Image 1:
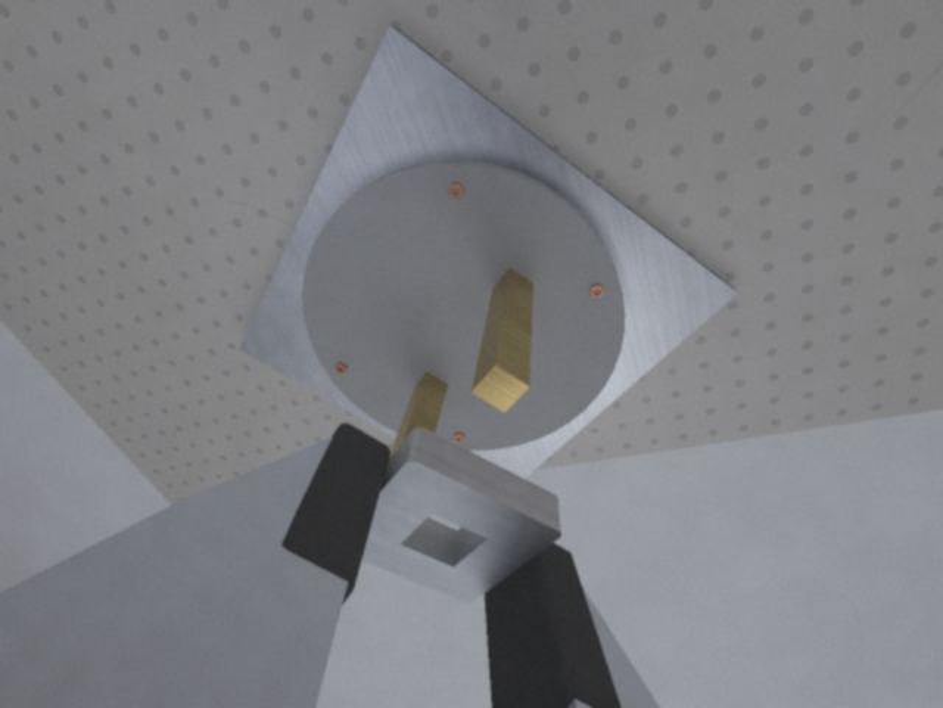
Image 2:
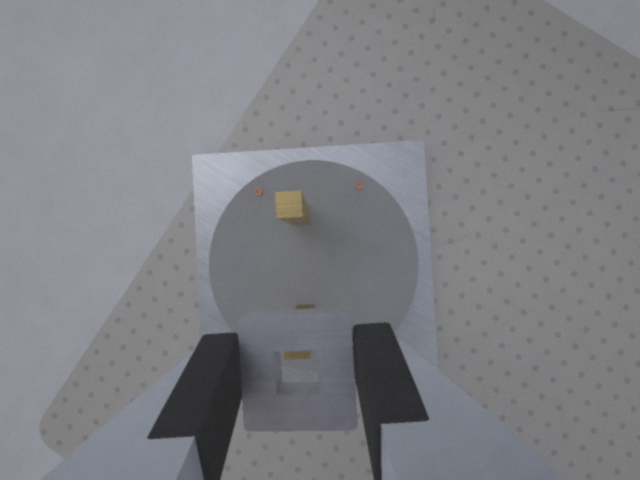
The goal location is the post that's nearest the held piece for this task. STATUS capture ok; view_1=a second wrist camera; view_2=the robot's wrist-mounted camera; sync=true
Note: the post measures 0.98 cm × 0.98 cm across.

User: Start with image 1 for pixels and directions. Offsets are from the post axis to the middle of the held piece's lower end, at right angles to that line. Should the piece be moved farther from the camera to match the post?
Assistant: No
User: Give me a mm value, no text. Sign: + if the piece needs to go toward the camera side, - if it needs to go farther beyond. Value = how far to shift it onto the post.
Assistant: 3.0
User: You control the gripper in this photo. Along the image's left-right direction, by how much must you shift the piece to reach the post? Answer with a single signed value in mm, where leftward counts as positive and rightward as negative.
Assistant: -6.7 mm
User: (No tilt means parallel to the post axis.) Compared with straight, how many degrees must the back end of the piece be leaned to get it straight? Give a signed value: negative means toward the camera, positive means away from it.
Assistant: -2.0°
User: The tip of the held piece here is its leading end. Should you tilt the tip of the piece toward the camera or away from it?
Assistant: away
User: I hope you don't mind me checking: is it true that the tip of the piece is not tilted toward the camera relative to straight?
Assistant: No
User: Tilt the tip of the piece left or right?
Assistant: Right
